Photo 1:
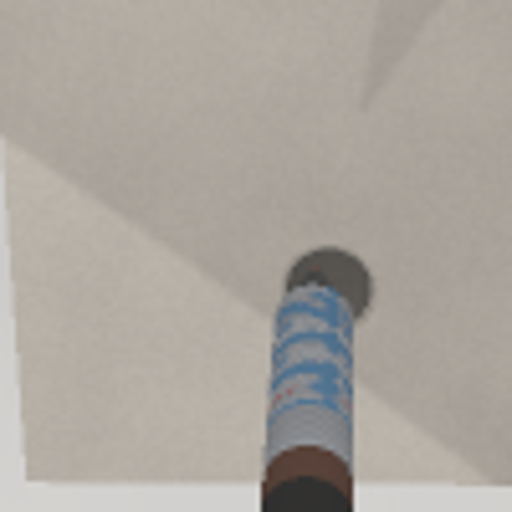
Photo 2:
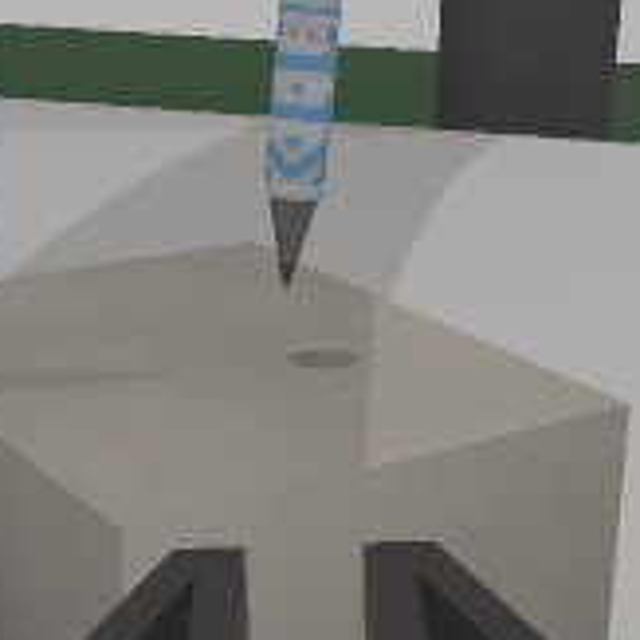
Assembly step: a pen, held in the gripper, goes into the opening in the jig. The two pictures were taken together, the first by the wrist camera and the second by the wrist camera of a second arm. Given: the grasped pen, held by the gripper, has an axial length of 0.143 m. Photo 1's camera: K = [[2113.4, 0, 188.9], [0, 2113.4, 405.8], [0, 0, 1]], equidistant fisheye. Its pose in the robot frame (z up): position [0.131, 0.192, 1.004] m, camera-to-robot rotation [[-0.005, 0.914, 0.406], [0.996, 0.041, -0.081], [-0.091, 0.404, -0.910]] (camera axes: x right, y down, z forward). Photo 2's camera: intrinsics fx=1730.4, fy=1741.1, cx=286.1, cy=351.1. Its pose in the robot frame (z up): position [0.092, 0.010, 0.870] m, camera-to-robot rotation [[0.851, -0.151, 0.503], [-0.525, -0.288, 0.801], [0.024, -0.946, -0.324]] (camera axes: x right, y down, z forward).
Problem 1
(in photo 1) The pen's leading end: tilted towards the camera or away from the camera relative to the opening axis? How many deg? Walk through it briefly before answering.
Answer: Leading end at [315, 268]
30 mm back along its center line: [310, 416]
If it were straight, that would be at [303, 388]
The difference has a component of 27.3 px away from the camera
At about 10.65 px/mm, that's 27.3 / 10.65 = 2.6 mm
Its back end leans asin(2.6 / 30) = 5° that way, so its leading end points towards the camera
So: 5 degrees towards

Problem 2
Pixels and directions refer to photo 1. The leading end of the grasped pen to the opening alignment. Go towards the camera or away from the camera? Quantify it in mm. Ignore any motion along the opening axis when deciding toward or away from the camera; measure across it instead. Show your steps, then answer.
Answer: Photo 1: leading end at [315, 268], opening at [329, 290]
Photo 2: leading end at [285, 286], opening at [320, 355]
Let g be the gap along the axis, d the offset away from photo 1's camera, and s the offset to the right in photo 1
s ≈ -1.6 mm
In photo 1 it looks -2.1 mm out along the axis: 0.36 g + 0.93 d + 0.01 s = -2.1
In photo 2 it looks 8.5 mm out along the axis: 0.95 g + 0.16 d + 0.28 s = 8.5
Solving: g = 10.5 mm, d = -6.3 mm
So: 6.3 mm away
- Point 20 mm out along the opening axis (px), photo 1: [322, 364]
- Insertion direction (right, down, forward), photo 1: [0.09, -0.40, 0.91]
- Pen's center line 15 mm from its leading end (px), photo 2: [296, 167]
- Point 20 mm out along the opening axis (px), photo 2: [325, 204]
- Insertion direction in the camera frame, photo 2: [-0.02, 0.95, 0.32]
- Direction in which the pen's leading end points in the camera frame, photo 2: [-0.09, 0.96, 0.26]
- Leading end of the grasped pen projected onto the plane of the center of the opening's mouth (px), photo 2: [283, 365]
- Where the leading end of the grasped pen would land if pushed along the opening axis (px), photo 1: [319, 233]
